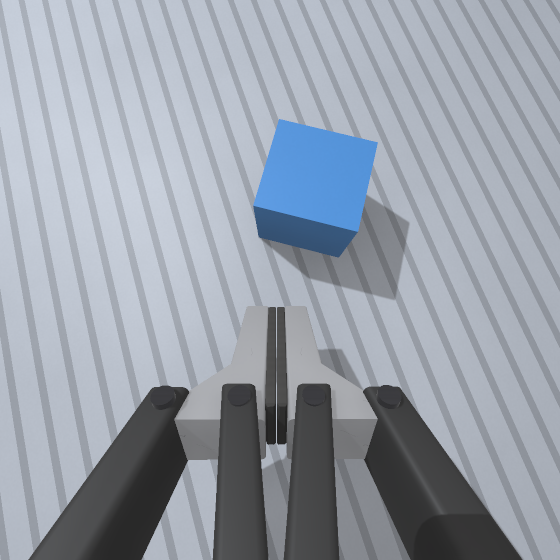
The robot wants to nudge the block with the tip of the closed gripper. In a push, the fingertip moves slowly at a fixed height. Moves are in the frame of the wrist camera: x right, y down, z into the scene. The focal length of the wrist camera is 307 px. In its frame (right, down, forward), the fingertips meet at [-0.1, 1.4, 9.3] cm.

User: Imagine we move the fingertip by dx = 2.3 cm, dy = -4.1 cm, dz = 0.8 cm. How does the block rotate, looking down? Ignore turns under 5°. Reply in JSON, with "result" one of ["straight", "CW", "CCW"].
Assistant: {"result": "CCW"}

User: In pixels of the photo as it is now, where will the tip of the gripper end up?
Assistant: [347, 197]

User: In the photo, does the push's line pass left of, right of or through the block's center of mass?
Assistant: Right of it
